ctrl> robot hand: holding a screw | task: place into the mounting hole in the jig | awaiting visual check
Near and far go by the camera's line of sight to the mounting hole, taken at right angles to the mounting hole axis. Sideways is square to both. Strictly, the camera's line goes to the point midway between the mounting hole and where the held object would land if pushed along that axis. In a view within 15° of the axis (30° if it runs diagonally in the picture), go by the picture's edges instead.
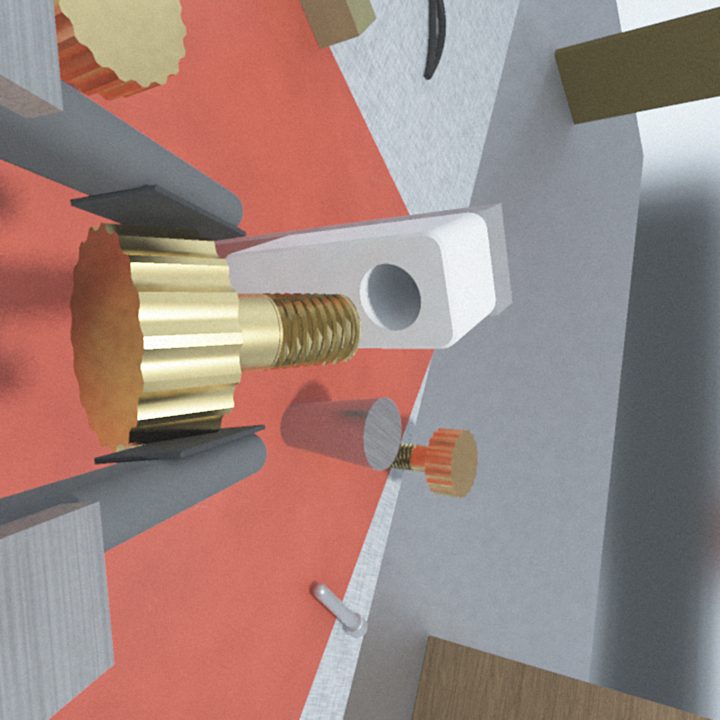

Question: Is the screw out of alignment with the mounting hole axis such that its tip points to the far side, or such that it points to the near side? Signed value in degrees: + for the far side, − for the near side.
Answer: -9
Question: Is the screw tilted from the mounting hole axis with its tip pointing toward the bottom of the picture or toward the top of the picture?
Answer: down
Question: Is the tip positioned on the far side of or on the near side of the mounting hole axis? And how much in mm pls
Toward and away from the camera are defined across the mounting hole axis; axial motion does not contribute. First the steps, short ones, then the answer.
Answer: Tip at [340, 328], mounting hole at [389, 297]
Gap along the axis ≈ 15.0 mm
Pushed straight in, it lands at [367, 312]
Its miss has a component of 26.5 px to the far side
Scale that way ≈ 2.77 px/mm
Offset = 26.5 / 2.77 = 9.6 mm
Final answer: far side, 9.6 mm
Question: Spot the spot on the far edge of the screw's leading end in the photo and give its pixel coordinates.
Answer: [323, 340]
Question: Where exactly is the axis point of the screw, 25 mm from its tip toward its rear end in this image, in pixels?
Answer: [263, 331]
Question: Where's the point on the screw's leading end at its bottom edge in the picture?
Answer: [348, 359]
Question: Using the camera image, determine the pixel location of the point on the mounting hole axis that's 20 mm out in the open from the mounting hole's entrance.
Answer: [353, 318]
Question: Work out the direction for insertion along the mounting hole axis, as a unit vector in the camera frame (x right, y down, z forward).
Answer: [0.51, -0.35, 0.78]
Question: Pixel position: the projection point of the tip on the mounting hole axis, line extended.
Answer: [363, 313]
